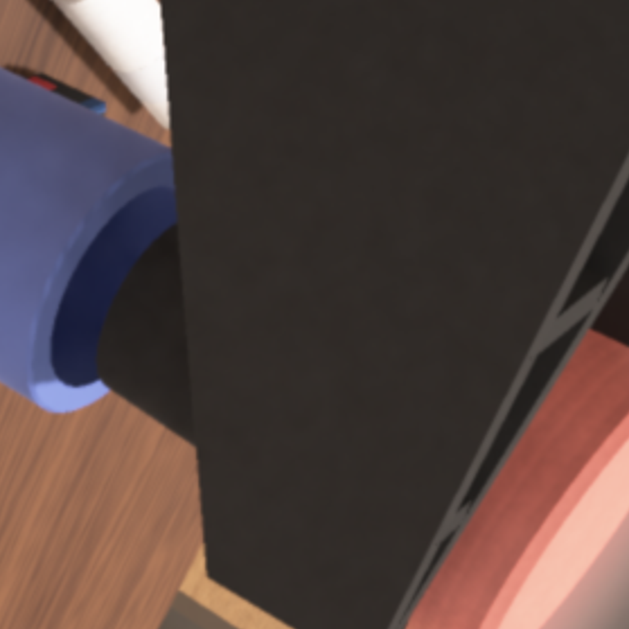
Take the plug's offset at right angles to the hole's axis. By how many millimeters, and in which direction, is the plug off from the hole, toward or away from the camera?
1.4 mm away from the camera
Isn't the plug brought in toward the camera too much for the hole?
No
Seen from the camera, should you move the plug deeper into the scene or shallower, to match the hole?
Shallower
